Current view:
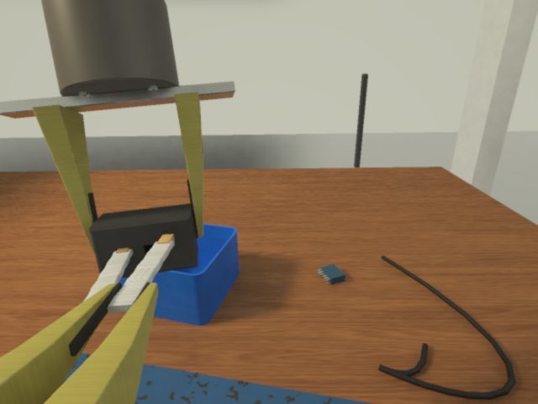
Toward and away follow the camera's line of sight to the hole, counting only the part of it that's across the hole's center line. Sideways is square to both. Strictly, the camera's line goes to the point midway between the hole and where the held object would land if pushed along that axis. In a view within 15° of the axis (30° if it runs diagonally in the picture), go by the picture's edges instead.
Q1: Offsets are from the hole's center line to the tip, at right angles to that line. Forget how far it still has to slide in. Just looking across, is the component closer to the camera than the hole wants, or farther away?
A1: closer
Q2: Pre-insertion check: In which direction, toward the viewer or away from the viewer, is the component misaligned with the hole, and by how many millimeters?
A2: Toward the viewer, 10.0 mm
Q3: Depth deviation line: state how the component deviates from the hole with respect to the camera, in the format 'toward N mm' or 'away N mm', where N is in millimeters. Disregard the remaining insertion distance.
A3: toward 10.0 mm
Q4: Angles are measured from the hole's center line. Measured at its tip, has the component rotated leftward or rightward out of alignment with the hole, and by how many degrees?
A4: Rightward, 8.7°
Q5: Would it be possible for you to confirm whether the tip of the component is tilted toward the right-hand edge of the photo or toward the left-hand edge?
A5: It is tilted toward the right-hand edge.
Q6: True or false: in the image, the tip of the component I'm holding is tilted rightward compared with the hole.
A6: True
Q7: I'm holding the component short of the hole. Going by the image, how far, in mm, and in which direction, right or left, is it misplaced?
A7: 7.2 mm, right
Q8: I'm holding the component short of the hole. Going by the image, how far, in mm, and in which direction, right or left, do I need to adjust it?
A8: 7.2 mm, left
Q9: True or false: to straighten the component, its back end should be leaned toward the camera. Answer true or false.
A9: true
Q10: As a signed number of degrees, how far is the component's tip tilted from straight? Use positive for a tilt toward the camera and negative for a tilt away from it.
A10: +4.7°
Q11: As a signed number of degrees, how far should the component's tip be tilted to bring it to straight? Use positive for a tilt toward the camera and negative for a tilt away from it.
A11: -4.7°
